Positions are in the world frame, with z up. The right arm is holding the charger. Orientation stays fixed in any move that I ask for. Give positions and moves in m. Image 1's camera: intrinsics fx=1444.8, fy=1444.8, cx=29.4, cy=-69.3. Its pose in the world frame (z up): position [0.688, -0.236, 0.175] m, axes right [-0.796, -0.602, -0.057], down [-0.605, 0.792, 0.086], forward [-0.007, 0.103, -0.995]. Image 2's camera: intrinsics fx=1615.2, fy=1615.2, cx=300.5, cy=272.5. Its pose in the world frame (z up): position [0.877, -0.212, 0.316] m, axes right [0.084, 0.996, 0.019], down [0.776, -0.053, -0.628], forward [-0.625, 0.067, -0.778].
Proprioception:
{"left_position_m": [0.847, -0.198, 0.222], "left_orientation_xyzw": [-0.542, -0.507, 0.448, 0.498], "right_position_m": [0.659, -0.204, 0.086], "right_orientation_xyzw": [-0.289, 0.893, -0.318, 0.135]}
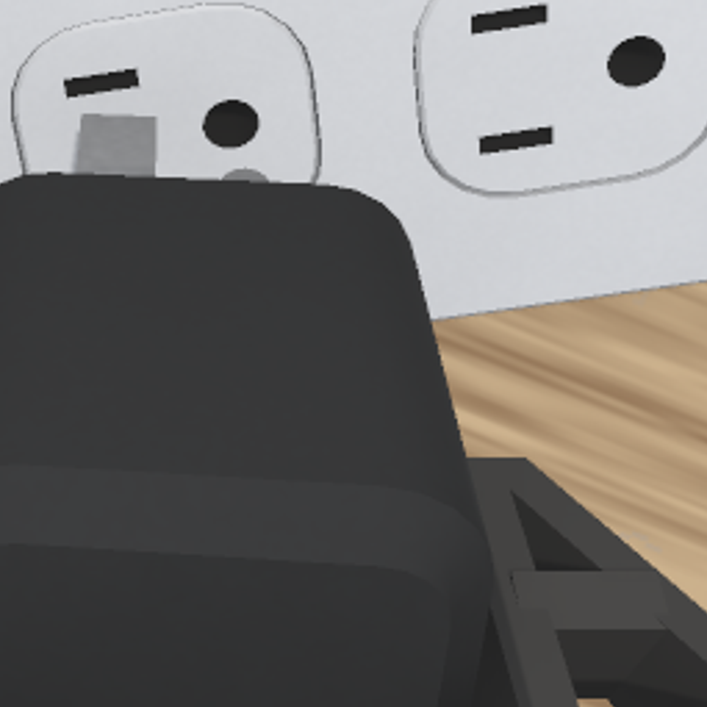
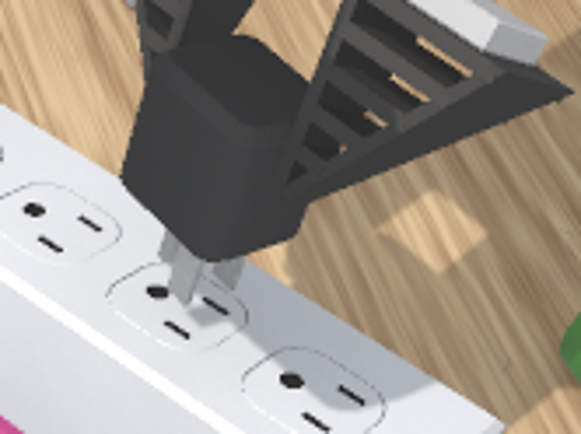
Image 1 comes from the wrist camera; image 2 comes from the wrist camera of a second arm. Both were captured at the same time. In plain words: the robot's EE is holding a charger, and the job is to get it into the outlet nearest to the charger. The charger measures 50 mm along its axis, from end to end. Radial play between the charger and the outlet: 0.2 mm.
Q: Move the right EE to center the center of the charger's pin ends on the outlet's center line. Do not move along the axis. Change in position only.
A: [0.000, 0.000, 0.000]
